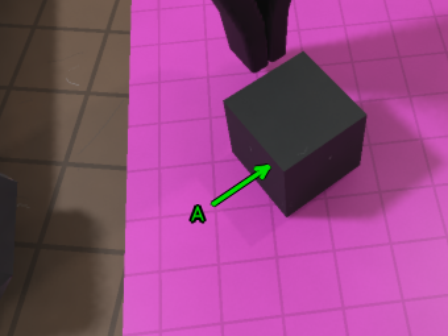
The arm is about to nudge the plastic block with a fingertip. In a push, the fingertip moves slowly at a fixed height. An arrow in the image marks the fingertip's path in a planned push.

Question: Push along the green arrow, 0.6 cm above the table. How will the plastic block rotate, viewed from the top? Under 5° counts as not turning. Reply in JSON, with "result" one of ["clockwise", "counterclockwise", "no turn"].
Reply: {"result": "no turn"}
